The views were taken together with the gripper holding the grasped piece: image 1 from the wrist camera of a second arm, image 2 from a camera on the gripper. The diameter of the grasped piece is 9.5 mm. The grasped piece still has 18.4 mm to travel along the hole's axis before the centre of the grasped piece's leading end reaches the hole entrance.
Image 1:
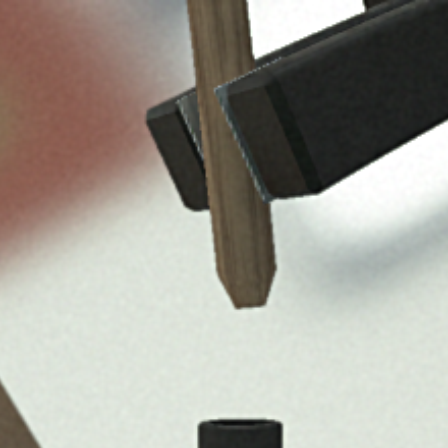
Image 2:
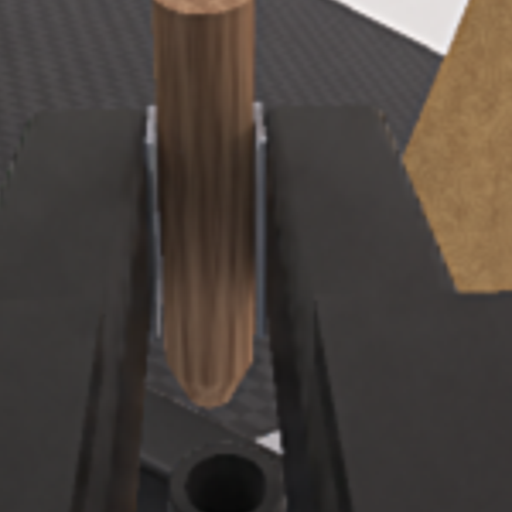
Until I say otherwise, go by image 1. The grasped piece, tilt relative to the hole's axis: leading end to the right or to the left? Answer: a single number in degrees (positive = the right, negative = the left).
5

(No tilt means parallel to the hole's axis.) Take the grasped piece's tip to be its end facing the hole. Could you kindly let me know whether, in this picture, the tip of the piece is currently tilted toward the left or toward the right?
The tip is tilted toward the right.
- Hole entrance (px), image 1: [240, 422]
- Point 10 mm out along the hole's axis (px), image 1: [239, 360]
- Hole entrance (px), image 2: [226, 486]
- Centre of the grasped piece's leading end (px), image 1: [250, 307]

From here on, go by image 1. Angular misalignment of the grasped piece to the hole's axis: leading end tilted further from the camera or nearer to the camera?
Further

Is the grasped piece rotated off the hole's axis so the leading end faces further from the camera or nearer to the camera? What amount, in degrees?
4 deg further
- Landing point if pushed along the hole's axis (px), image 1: [251, 422]
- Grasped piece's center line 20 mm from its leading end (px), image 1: [237, 182]

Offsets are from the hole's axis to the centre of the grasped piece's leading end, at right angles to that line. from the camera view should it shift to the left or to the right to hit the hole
to the left
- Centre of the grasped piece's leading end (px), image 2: [209, 391]

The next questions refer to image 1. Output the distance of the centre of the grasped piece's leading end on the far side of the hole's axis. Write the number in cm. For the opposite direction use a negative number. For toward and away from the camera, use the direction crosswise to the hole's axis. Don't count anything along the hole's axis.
-0.1

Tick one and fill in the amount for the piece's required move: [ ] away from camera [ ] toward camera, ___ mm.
Away from camera, 1 mm
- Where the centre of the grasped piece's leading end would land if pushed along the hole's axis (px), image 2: [211, 492]

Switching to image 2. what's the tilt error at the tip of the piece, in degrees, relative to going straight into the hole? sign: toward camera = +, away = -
+6°

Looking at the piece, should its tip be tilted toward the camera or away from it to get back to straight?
away
